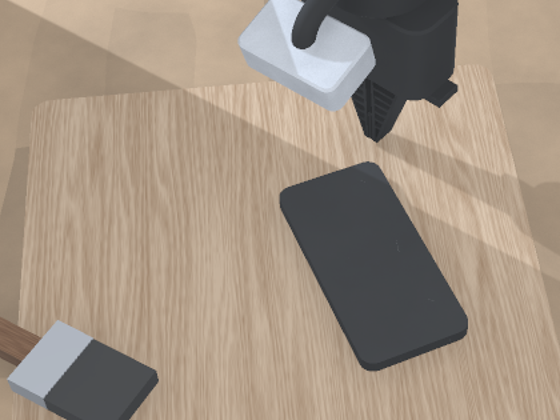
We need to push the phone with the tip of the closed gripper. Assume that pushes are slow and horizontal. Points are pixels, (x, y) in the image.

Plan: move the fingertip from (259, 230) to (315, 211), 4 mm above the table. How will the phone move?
It slides, and turns clockwise by about 15° (seen from above).

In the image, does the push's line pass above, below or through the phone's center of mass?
Above it

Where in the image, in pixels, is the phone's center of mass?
(370, 260)
